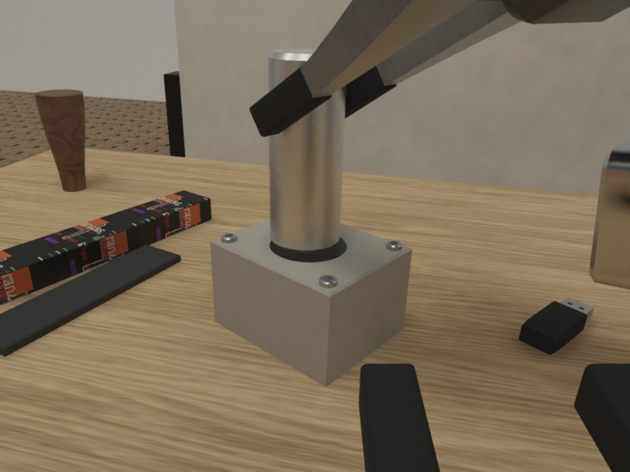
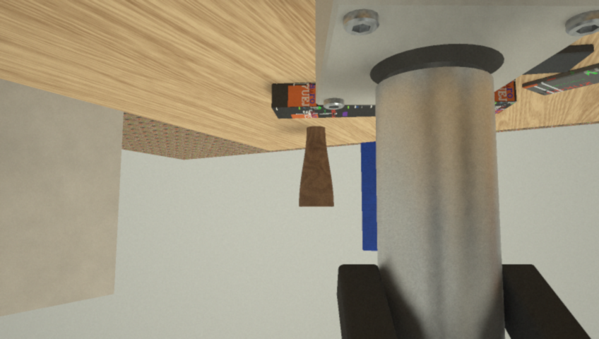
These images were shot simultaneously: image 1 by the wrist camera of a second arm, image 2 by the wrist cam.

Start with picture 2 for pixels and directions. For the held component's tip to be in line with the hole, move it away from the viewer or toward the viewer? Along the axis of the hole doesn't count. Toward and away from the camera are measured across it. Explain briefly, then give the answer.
Picture 2: leading end at (431, 79), hole at (433, 70)
Picture 1: leading end at (304, 240), hole at (308, 244)
Let g be the gap along the axis, d the offset away from picture 2's camera, and s the offset to the right in picture 2
s ≈ -0.6 mm
In picture 2 it looks 2.0 mm out along the axis: 0.94 g + 0.33 d = 2.0
In picture 1 it looks -1.5 mm across the axis (right is positive): -0.93 d - 0.37 s = -1.5
Solving: g = 1.5 mm, d = 1.9 mm
So: Toward

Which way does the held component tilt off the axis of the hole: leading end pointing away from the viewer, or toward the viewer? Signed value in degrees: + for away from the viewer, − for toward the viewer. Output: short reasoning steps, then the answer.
Leading end at (431, 79)
50 mm back along its center line: (437, 279)
If it were straight, that would be at (439, 279)
The difference has a component of 0.3 px away from the viewer
At about 0.63 px/mm, that's 0.3 / 0.63 = 0.5 mm
Its tail end leans asin(0.5 / 50) = 1° that way, so its leading end points toward the viewer
So: -1

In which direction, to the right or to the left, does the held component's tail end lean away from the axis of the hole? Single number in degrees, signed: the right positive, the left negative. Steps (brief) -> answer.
Leading end at (431, 79)
50 mm back along its center line: (437, 279)
If it were straight, that would be at (439, 279)
The difference has a component of 2.3 px to the left
At about 4.38 px/mm, that's 2.3 / 4.38 = 0.5 mm
Its tail end leans asin(0.5 / 50) = 1° that way, so its leading end points to the right
So: -1

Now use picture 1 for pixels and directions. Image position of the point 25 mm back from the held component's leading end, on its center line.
(305, 181)

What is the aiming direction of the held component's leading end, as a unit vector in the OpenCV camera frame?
[-0.02, 0.92, 0.39]

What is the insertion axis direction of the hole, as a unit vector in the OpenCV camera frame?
[-0.03, 0.91, 0.41]

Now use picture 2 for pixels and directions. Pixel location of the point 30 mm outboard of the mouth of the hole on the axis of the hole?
(438, 189)

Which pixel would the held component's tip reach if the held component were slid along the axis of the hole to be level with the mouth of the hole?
(431, 73)

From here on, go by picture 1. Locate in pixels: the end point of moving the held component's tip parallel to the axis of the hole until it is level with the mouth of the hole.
(304, 243)
